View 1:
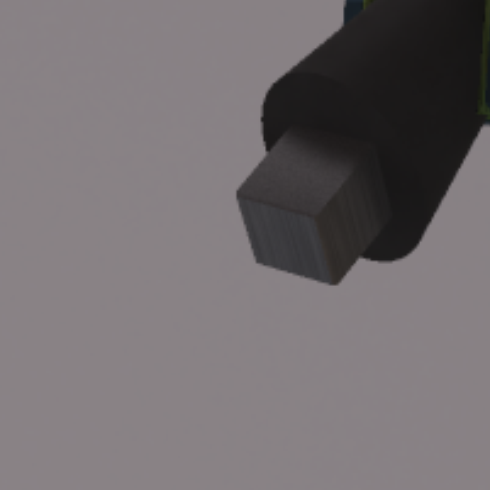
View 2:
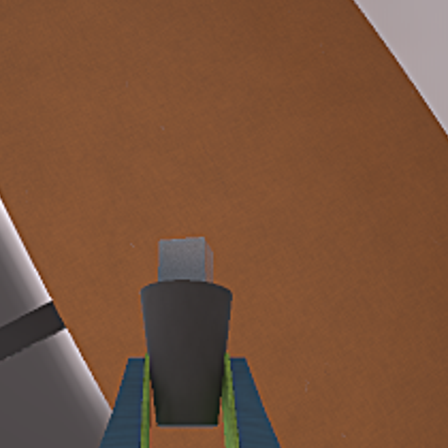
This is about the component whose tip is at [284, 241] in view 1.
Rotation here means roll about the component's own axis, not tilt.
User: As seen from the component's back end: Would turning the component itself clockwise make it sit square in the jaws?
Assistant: Yes

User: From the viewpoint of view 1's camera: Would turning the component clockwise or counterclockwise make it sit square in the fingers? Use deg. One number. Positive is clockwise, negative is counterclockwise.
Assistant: -13
